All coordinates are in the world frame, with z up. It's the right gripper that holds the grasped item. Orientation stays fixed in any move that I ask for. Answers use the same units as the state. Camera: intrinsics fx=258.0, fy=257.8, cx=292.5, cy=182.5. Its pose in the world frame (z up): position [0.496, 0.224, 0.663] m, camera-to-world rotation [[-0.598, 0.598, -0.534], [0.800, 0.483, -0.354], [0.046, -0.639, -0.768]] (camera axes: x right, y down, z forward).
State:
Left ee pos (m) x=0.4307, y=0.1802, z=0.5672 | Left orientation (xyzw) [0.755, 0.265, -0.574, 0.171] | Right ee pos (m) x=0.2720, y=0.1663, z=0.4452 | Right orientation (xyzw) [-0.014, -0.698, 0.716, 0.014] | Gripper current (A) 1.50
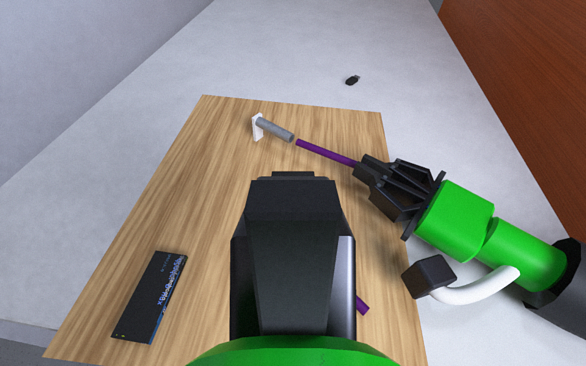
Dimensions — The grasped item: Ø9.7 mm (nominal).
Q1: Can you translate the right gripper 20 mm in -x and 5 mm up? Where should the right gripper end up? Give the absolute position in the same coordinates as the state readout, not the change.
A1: x=0.2520, y=0.1663, z=0.4502
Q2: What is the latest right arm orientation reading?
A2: [-0.014, -0.698, 0.716, 0.014]
